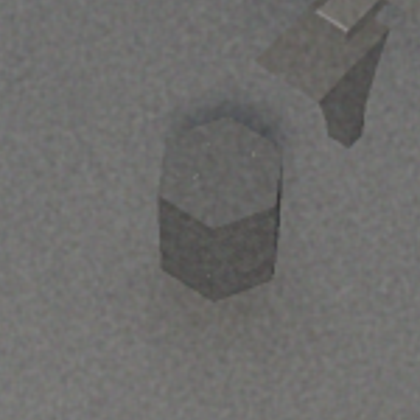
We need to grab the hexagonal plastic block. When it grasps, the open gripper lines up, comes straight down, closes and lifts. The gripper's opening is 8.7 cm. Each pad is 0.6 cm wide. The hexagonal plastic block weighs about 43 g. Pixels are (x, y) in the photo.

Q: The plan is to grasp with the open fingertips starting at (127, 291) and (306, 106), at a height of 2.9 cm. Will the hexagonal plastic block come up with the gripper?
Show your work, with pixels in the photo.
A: Way in: clear.
The fingers overlap it by 1.4 cm from their tips.
Width at the pads: 3.5 cm
Once gripped, the pads press on it head-on.
Weight: about 43 g
Center of mass: (220, 210), 0.1 cm horizontally from the middle of where it's gripped
The pads can hold that.
Answer: Yes
